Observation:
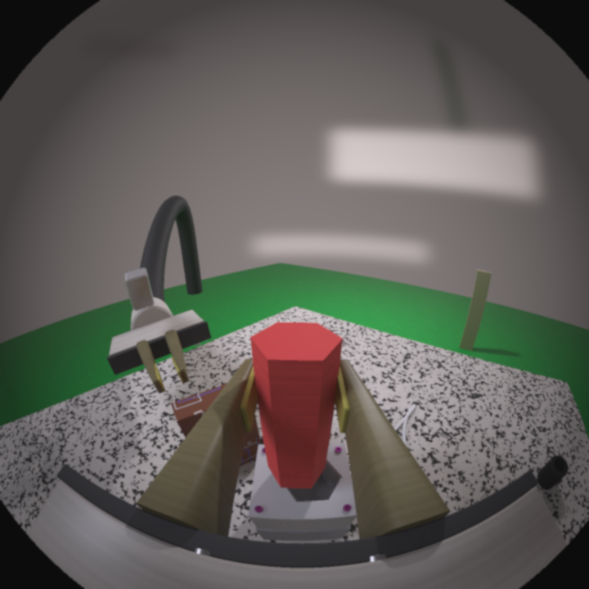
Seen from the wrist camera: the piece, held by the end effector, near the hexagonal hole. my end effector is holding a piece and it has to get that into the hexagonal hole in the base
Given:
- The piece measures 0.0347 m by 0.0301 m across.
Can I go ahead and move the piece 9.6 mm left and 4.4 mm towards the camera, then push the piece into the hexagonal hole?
No. That move goes the wrong way. Move the piece 9.6 mm right and 4.4 mm towards the camera. Then push it straight in.
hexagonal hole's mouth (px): [311, 479]
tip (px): [296, 467]
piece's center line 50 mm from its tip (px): [296, 415]
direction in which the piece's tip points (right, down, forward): [-0.01, 0.95, 0.30]
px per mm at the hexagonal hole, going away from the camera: 1.3
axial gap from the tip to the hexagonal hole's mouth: 8.0 mm
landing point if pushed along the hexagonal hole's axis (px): [296, 473]
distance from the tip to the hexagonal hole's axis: 10.6 mm
